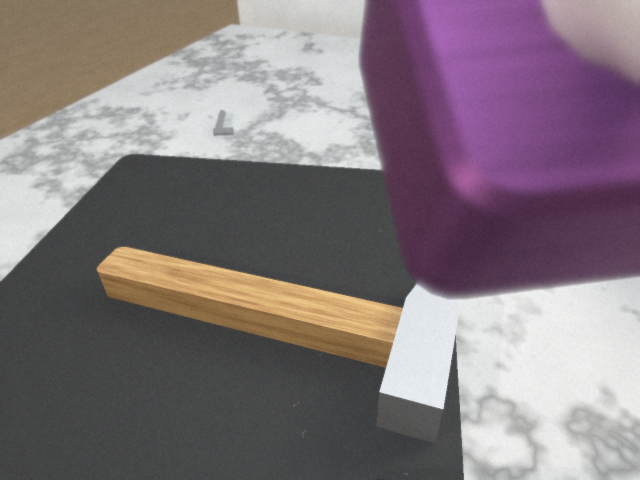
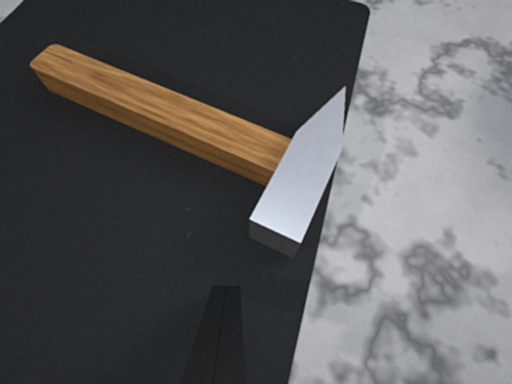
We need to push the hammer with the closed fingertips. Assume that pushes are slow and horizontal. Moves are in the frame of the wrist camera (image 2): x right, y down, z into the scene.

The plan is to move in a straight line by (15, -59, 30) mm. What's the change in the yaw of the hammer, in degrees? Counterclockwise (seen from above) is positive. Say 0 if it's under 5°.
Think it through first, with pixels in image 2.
The push goes from (226, 290) to (259, 168).
In image 2, it goes mostly up.
The center of mass is at (287, 169). Projected to the push's height, it's at (286, 174).
The push's line passes left of the center of mass.
Pushing up, left of the center of mass, turns it clockwise.
Answer: -16

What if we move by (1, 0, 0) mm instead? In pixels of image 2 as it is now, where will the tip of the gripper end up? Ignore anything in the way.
(229, 290)

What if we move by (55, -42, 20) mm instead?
(335, 199)

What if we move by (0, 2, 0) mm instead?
(226, 295)
